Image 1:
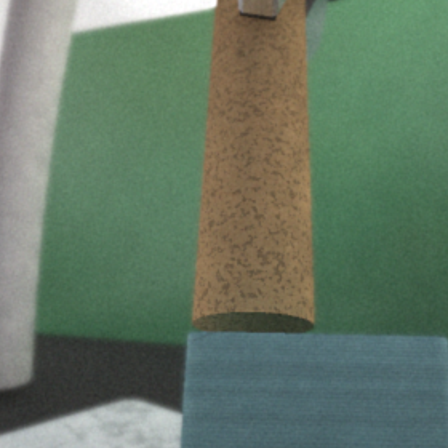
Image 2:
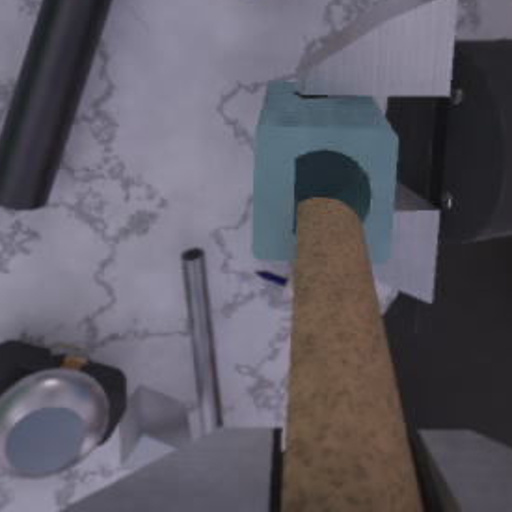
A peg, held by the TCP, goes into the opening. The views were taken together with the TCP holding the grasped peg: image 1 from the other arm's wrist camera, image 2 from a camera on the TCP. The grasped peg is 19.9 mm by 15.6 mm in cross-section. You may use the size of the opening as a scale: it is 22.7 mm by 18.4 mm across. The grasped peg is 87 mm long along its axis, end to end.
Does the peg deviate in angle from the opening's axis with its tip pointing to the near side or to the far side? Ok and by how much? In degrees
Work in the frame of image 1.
Near side, 1°
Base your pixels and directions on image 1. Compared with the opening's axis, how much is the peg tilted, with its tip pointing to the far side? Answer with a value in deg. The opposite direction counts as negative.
-1
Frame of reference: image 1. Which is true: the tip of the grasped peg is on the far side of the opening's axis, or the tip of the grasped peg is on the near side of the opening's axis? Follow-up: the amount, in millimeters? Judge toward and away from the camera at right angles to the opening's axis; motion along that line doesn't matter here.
0 mm
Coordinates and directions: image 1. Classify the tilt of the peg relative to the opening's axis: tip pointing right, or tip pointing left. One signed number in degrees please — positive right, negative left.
0
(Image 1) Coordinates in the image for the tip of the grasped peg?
[253, 326]
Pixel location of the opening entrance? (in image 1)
[305, 351]
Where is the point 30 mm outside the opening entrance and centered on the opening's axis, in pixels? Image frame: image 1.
[302, 183]
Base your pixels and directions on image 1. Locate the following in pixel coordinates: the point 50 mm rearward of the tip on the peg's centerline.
[258, 83]
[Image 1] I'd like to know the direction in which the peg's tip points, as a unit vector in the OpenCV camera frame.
[-0.02, 0.92, -0.38]
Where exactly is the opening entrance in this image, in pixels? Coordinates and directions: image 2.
[323, 196]
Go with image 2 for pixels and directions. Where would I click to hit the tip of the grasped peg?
[321, 237]
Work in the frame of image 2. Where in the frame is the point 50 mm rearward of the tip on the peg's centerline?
[328, 407]
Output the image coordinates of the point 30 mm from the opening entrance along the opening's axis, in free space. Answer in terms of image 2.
[332, 262]
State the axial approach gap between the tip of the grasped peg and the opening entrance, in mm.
4 mm
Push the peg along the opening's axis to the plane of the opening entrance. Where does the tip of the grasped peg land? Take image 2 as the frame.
[320, 229]
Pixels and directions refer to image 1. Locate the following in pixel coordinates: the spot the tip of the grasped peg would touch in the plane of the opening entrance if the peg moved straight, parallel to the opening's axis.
[252, 350]
